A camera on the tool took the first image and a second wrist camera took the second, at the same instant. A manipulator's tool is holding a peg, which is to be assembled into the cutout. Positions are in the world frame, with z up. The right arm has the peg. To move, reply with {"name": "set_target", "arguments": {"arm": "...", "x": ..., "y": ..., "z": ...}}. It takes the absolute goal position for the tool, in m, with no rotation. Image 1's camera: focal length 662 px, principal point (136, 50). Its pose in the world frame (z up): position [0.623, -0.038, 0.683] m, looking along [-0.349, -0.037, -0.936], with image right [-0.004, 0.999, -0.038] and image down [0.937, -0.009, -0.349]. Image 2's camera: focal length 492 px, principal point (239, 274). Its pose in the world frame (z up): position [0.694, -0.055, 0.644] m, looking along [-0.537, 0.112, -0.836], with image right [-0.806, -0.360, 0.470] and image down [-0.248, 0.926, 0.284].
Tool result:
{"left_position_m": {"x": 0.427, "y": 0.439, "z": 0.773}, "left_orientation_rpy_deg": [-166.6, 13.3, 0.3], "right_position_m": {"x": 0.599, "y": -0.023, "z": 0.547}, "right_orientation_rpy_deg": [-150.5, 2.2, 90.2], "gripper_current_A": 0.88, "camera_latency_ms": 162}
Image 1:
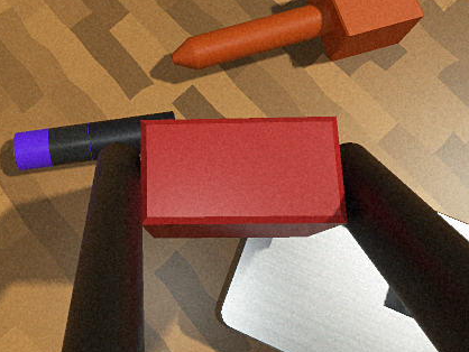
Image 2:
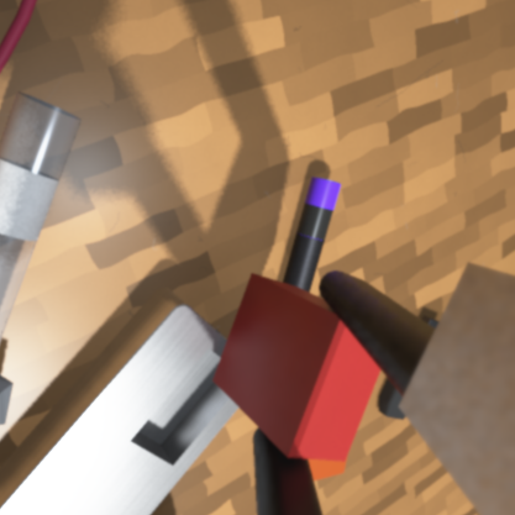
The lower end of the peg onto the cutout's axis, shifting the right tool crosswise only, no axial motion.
{"name": "set_target", "arguments": {"arm": "right", "x": 0.611, "y": 0.007, "z": 0.547}}

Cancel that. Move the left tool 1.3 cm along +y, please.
{"name": "set_target", "arguments": {"arm": "left", "x": 0.427, "y": 0.452, "z": 0.773}}
